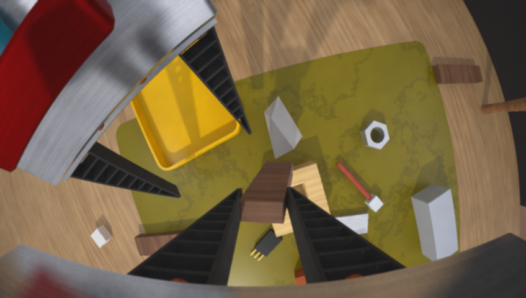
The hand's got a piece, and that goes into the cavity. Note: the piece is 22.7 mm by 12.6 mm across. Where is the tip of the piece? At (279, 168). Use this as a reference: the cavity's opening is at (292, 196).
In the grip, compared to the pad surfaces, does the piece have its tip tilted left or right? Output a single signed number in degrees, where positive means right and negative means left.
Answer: 10

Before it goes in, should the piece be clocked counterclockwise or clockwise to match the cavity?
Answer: counterclockwise

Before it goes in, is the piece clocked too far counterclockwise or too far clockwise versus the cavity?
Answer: clockwise

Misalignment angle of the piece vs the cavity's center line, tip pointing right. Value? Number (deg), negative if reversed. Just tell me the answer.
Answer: 9

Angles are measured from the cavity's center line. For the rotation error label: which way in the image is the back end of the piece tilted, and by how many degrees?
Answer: Left, 9°

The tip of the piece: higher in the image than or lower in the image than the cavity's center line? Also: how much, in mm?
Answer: higher, 26.2 mm

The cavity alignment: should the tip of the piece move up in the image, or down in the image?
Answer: down

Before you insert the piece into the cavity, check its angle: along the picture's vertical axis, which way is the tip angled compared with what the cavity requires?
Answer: Up

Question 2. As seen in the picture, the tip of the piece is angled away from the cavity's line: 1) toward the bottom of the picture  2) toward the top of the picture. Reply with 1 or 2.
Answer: 2
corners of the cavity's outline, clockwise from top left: (275, 192), (303, 183), (308, 200), (280, 209)
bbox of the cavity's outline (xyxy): [275, 183, 308, 209]
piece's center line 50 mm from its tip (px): (271, 187)
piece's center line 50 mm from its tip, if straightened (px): (284, 176)
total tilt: 13°
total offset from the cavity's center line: 28.7 mm
